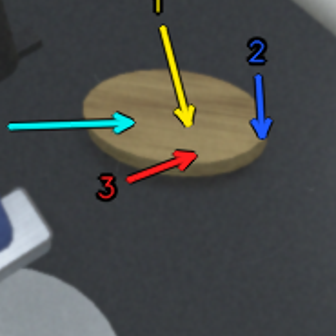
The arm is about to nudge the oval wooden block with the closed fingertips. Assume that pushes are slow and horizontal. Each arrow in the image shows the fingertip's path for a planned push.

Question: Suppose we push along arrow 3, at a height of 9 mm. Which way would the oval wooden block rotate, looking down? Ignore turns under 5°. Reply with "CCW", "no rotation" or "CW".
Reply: CCW
